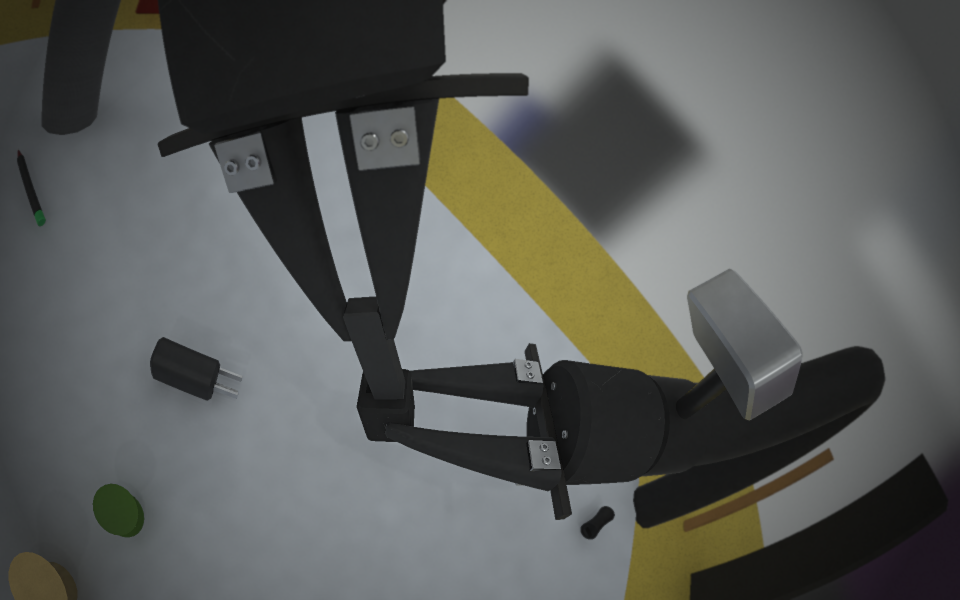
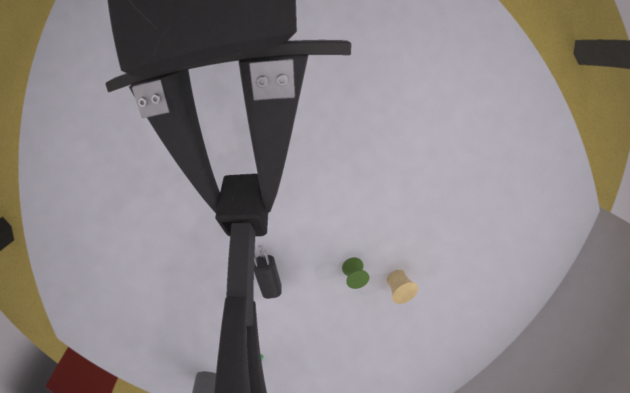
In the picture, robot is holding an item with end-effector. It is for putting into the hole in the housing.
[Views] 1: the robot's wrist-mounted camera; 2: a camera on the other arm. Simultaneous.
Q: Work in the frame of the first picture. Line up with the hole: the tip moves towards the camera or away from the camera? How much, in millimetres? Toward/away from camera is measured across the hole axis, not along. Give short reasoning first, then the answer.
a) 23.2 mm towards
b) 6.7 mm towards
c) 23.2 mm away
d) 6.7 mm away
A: The first picture: tip at [390, 391], hole at [384, 382]
The second picture: tip at [244, 226], hole at [236, 228]
Let g be the gap along the axis, d the offset away from the first picture's camera, and s the offset to the right in the first picture
s ≈ 2.3 mm
In the first picture it looks -4.9 mm out along the axis: 0.61 g + 0.79 d - 0.01 s = -4.9
In the second picture it looks -1.8 mm out along the axis: 0.9 g + 0.24 d - 0.37 s = -1.8
Solving: g = 0.7 mm, d = -6.7 mm
=> d

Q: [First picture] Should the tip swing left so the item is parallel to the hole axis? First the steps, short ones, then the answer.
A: Tip at [390, 391]
50 mm back along its center line: [367, 319]
If it were straight, that would be at [378, 319]
The difference has a component of 11.3 px left
At about 2.41 px/mm, that's 11.3 / 2.41 = 4.7 mm
Its back end leans asin(4.7 / 50) = 5° that way, so its tip points right
=> yes
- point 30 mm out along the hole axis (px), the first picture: [377, 343]
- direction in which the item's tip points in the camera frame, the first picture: [0.03, 0.76, 0.65]
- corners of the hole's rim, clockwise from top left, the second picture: [221, 222], [243, 221], [250, 234], [230, 235]
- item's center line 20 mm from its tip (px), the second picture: [241, 259]
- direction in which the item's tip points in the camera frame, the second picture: [-0.05, -0.87, 0.48]
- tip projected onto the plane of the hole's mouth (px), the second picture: [244, 225]
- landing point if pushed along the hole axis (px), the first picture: [390, 392]
